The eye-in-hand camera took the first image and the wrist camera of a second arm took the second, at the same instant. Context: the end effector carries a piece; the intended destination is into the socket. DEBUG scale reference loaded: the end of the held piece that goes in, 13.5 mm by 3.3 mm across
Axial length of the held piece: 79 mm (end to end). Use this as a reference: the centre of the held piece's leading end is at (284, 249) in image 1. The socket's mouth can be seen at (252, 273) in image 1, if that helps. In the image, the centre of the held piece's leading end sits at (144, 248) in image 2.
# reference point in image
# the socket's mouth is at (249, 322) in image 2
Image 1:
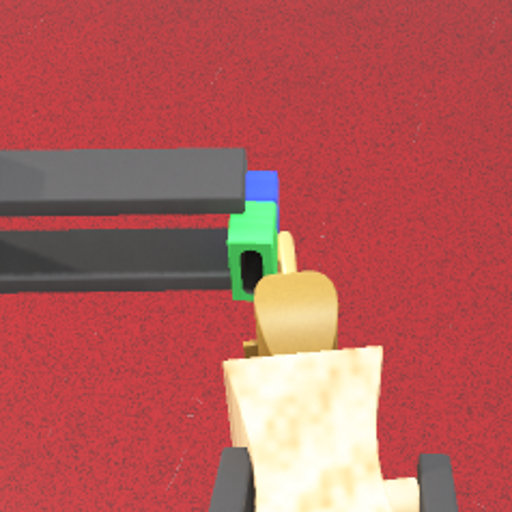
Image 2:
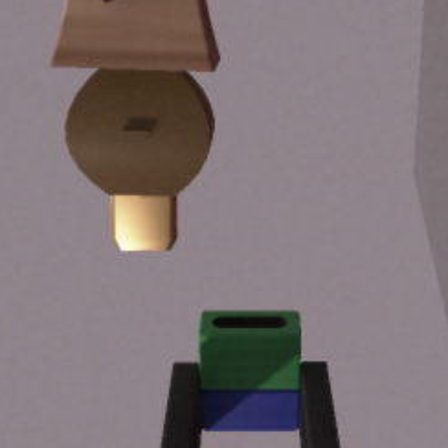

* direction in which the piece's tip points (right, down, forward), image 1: [-0.14, -0.80, 0.58]
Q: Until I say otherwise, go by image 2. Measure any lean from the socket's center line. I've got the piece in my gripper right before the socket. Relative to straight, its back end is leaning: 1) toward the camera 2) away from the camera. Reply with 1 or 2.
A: 2
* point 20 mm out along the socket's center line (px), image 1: (246, 342)
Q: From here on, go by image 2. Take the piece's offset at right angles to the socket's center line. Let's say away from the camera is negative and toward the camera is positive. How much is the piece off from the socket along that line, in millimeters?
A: -10 mm
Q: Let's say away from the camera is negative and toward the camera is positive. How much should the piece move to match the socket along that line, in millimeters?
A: +10 mm
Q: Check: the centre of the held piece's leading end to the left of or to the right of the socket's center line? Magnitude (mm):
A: left, 21 mm
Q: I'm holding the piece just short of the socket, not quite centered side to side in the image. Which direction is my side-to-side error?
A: Leftward.
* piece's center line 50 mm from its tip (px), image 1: (312, 460)
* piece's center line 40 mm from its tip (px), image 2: (141, 45)
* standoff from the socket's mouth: 13 mm
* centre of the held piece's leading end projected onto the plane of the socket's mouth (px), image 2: (148, 302)
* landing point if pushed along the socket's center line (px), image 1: (287, 206)
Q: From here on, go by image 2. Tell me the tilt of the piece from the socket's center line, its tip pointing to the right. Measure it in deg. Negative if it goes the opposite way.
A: -2
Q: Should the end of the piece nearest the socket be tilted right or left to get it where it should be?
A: right
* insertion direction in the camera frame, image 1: [0.00, -0.79, 0.61]
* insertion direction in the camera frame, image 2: [-0.01, 0.89, 0.45]
